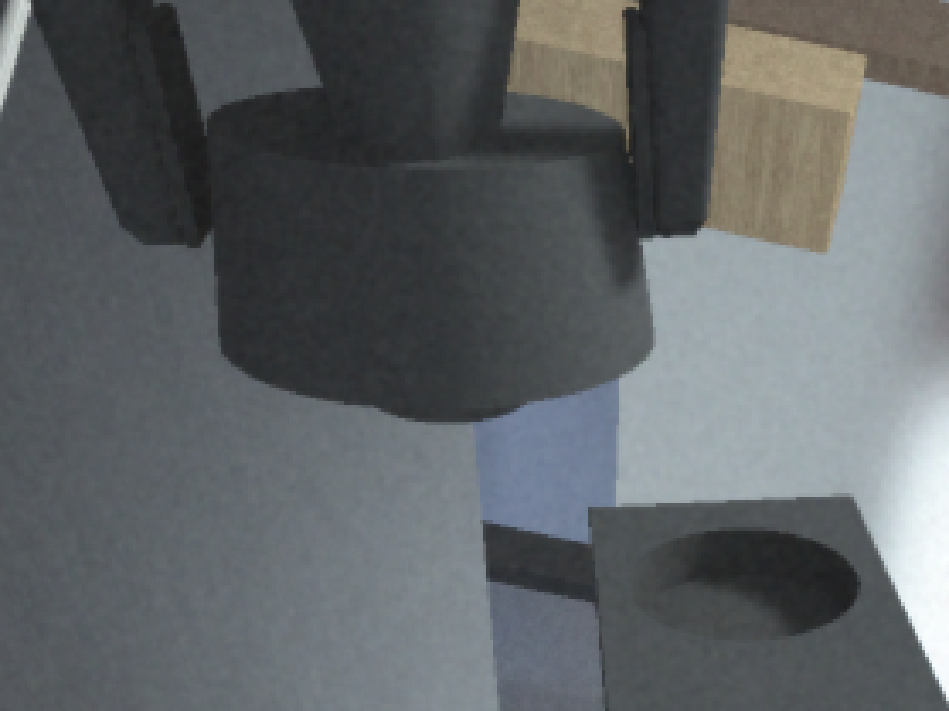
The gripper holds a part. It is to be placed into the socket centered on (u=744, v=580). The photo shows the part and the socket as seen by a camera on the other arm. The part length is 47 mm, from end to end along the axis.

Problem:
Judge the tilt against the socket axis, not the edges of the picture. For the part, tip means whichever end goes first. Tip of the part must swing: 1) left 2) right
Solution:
2

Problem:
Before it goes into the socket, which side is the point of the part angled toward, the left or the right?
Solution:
It's angled toward the left.

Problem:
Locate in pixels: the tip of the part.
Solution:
(450, 394)

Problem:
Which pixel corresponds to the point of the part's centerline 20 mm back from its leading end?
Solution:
(429, 189)

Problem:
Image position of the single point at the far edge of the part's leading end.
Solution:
(455, 367)

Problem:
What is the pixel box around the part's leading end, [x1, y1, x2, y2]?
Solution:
[370, 367, 528, 423]

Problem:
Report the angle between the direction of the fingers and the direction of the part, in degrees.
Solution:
2.5

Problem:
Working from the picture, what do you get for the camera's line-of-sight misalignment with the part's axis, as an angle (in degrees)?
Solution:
69.6

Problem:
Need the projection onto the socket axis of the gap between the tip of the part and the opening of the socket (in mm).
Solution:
22.8

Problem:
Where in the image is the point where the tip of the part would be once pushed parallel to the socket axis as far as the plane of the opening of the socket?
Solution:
(478, 586)

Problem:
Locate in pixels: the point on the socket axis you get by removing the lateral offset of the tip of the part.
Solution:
(744, 391)

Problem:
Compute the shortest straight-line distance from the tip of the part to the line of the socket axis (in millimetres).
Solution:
31.2
